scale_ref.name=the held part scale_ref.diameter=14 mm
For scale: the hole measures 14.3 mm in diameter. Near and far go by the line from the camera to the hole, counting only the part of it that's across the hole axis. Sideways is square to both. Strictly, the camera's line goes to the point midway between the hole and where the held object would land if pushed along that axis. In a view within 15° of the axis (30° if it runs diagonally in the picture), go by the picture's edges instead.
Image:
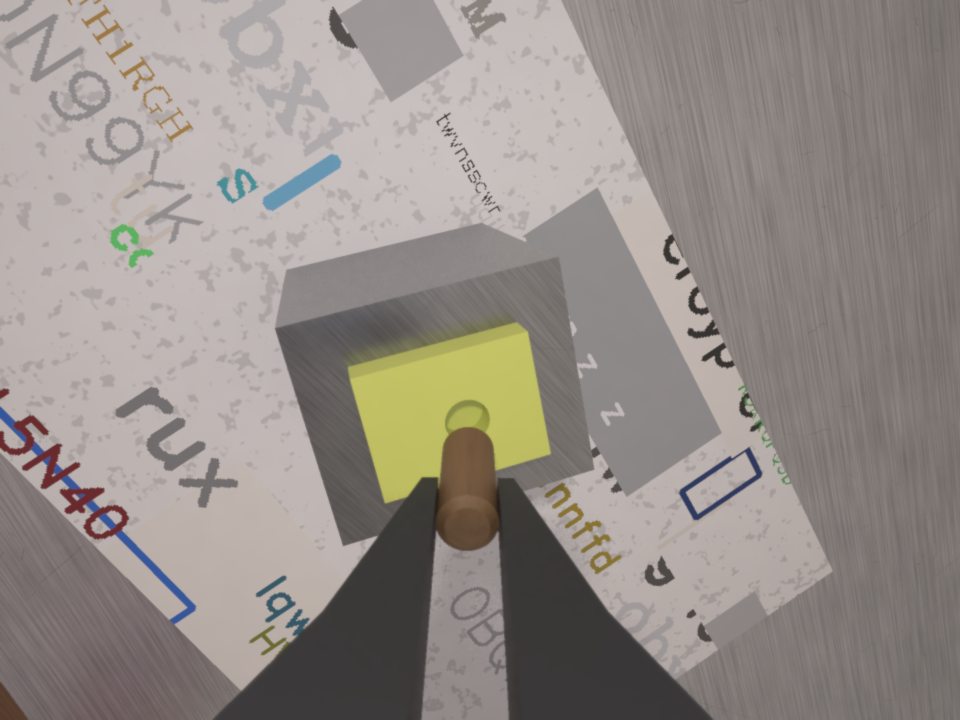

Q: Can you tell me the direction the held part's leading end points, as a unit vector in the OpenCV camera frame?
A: [-0.01, -0.30, 0.95]
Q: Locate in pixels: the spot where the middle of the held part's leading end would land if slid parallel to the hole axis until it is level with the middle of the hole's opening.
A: (451, 414)
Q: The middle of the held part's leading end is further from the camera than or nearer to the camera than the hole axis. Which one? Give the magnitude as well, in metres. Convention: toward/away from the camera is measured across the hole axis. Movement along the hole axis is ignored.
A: Nearer, 0.0046 m
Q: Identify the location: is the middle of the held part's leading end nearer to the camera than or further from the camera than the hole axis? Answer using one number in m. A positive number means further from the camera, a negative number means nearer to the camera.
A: -0.0046
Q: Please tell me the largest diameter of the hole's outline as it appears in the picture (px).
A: 46 px
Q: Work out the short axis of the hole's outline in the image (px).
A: 41 px
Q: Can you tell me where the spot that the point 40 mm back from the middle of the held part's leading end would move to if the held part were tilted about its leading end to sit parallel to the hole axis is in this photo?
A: (506, 519)
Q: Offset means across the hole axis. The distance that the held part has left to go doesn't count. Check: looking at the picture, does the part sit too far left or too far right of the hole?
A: Too far left
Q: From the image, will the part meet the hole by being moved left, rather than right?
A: No
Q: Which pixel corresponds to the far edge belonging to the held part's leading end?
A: (476, 462)
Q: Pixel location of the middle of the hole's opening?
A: (467, 421)
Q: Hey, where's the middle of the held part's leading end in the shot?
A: (468, 447)
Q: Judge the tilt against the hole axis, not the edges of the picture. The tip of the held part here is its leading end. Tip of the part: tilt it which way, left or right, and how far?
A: 11° to the left
